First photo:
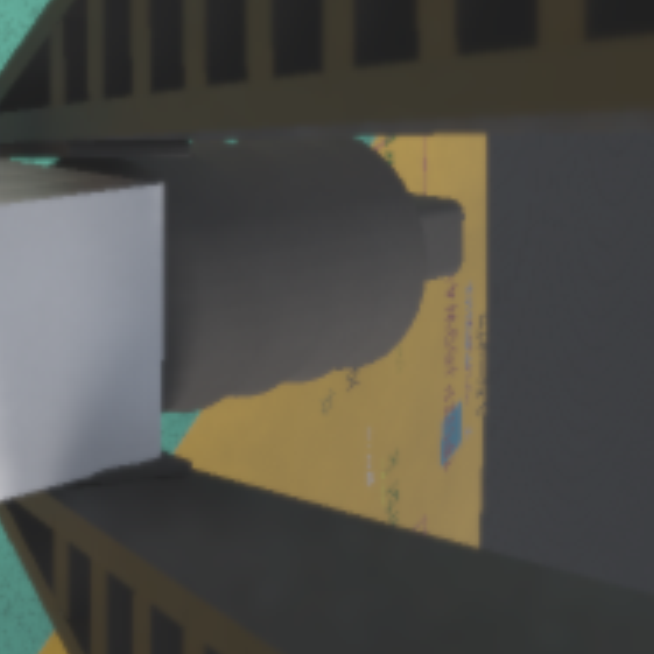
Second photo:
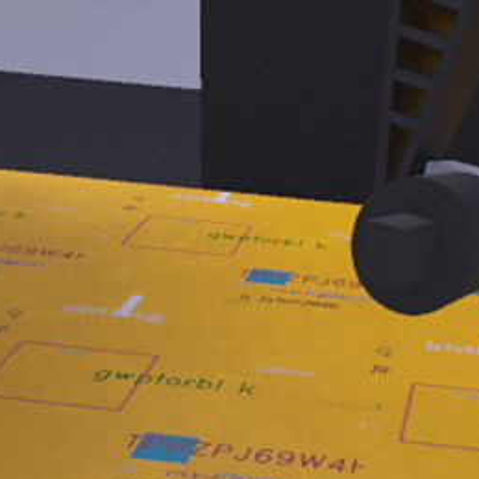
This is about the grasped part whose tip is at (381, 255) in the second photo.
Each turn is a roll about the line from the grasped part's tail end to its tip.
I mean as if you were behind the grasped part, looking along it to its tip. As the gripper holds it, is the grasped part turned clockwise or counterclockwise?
clockwise
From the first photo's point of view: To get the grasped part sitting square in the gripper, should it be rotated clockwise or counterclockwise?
counterclockwise
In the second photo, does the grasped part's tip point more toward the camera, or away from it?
toward
